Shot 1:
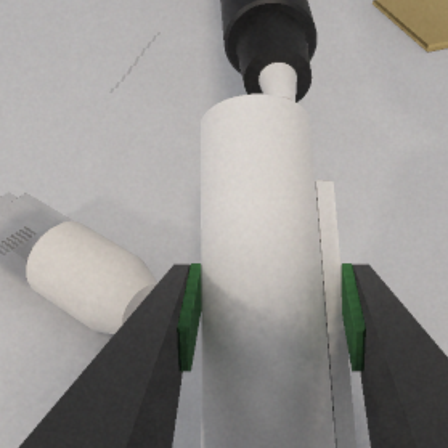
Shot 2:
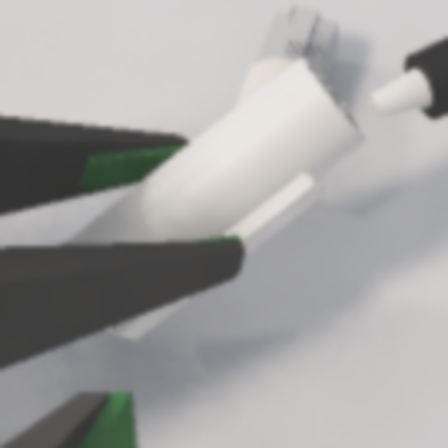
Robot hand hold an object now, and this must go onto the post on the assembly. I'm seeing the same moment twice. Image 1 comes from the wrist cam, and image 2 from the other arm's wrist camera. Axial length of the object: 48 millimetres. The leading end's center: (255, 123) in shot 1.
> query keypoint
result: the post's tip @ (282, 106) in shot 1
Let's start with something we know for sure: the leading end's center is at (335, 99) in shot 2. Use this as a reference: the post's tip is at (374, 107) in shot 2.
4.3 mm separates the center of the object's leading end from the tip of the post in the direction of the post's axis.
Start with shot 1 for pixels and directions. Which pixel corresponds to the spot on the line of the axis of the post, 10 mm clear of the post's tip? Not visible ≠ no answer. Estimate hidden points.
(289, 144)

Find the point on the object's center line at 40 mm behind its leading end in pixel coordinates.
(266, 401)

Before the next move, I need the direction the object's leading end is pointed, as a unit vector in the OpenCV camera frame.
[-0.04, -0.89, 0.44]

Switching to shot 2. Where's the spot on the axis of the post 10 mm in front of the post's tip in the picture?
(315, 132)

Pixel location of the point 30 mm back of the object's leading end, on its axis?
(179, 220)

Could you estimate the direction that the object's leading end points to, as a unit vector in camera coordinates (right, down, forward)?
[0.79, -0.61, -0.02]

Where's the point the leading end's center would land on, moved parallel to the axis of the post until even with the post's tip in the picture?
(360, 89)

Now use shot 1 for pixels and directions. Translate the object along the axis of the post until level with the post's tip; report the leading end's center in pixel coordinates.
(253, 108)

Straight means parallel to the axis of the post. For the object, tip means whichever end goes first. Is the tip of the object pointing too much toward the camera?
Yes

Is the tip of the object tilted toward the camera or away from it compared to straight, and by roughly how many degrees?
Toward the camera, 25°

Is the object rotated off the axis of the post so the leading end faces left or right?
right

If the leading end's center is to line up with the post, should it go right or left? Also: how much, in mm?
right, 4.4 mm

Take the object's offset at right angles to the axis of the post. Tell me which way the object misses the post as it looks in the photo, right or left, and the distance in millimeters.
Left, 4.4 millimeters

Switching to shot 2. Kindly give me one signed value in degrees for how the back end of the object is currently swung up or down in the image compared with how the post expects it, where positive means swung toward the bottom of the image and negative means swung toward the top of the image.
+15°

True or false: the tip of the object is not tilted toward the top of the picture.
False
